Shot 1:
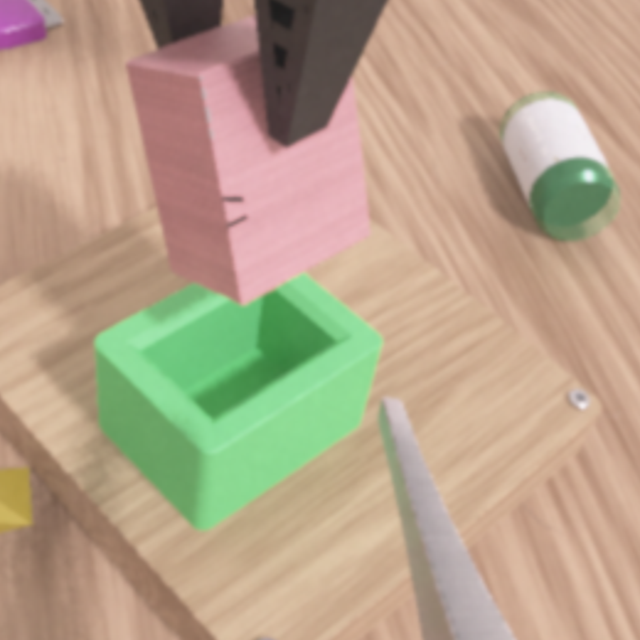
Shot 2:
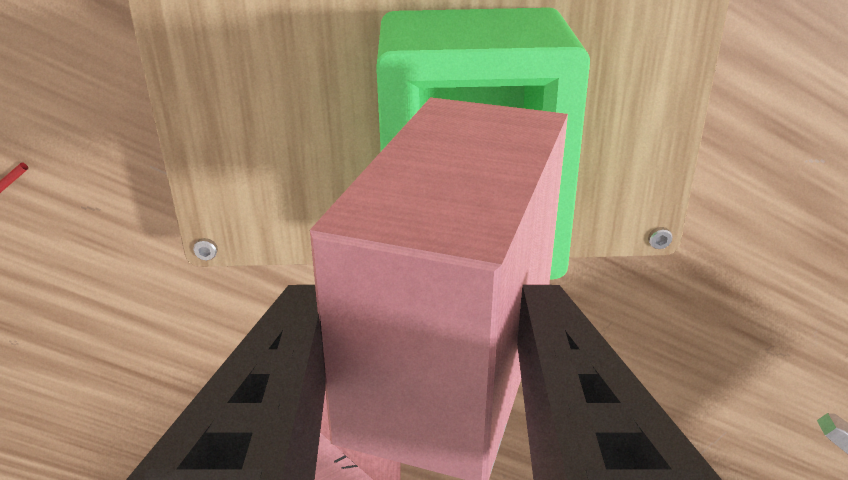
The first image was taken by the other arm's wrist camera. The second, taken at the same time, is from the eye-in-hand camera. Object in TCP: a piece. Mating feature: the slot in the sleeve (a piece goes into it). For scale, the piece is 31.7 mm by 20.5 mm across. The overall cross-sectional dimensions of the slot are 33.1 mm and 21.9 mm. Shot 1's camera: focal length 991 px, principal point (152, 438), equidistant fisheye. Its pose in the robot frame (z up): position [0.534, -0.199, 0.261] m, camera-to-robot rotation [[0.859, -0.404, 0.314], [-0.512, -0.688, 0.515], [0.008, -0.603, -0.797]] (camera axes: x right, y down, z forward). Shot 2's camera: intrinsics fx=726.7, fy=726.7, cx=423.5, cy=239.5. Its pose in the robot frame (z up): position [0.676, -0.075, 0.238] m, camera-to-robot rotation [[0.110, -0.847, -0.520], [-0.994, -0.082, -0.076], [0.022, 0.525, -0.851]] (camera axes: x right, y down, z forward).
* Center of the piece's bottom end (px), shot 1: (271, 255)
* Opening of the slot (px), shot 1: (241, 338)
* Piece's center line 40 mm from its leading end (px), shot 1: (237, 48)
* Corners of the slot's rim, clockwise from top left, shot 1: (140, 343), (265, 273), (338, 334), (212, 413)
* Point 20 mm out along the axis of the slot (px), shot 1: (249, 263)
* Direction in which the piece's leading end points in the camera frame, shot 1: [0.20, 0.78, 0.59]
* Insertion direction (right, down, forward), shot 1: [-0.01, 0.60, 0.80]
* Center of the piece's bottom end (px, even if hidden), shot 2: (492, 199)
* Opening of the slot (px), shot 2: (480, 176)
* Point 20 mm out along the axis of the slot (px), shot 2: (491, 232)
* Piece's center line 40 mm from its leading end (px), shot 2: (407, 359)
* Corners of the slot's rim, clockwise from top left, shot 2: (419, 92), (546, 89), (534, 251), (422, 253)
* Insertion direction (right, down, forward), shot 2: [-0.02, -0.52, 0.85]
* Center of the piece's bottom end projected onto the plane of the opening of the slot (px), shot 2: (482, 148)
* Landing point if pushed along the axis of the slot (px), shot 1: (262, 326)
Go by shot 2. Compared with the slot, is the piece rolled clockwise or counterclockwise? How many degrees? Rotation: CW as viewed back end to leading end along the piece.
Clockwise, 1°
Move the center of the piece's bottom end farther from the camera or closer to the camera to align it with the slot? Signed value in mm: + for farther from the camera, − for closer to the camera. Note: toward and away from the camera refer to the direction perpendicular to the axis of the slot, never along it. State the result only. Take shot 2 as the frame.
5
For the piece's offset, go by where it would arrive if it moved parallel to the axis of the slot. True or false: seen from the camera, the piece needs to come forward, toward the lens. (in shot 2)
False
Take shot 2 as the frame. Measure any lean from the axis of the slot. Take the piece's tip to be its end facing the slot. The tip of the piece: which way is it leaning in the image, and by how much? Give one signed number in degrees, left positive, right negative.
-19°
